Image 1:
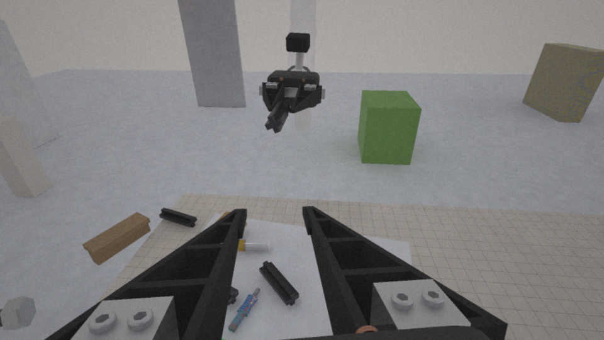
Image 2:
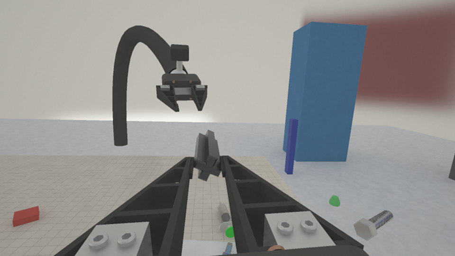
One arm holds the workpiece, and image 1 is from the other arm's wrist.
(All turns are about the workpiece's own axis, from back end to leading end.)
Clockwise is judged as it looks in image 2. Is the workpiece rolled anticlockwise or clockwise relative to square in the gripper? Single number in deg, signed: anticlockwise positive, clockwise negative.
-25
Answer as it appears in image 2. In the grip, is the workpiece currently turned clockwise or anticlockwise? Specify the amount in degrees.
Clockwise, 25°
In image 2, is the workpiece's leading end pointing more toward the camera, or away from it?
Away
